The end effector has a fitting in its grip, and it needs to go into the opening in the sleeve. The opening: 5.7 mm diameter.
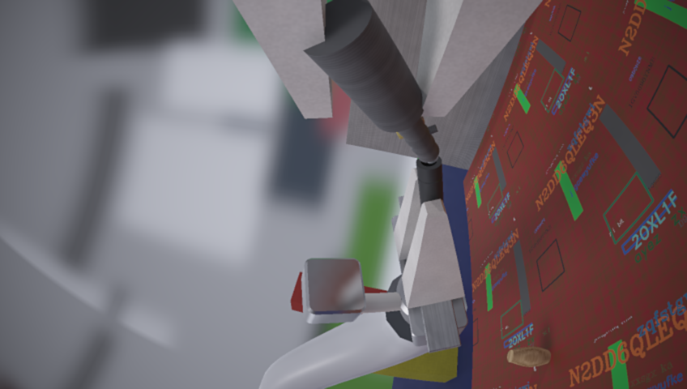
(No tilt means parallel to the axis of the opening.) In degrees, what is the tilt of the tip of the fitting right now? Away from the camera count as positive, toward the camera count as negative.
+32°
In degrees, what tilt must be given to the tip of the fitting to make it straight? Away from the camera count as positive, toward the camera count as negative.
-32°
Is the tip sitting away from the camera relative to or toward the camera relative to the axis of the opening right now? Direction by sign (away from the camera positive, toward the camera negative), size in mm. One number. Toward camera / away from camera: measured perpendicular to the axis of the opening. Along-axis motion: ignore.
-3
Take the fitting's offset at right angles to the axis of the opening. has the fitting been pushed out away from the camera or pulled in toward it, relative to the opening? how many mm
pulled in toward the camera, 3 mm
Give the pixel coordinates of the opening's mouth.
(428, 161)
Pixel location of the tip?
(431, 156)
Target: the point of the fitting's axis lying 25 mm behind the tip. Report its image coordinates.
(409, 123)
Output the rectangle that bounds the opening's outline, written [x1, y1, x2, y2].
[420, 156, 436, 166]
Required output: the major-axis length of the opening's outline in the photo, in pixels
16 px
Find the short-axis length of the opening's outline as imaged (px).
10 px
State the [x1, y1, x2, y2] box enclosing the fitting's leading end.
[424, 149, 438, 163]
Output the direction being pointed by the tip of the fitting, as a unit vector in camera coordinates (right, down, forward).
[0.48, 0.25, 0.84]
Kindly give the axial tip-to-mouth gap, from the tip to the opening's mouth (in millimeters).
4 mm
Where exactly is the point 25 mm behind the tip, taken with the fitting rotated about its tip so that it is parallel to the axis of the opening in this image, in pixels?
(424, 88)
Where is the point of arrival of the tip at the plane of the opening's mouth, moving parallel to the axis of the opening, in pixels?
(432, 166)
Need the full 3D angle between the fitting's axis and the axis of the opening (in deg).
34 deg
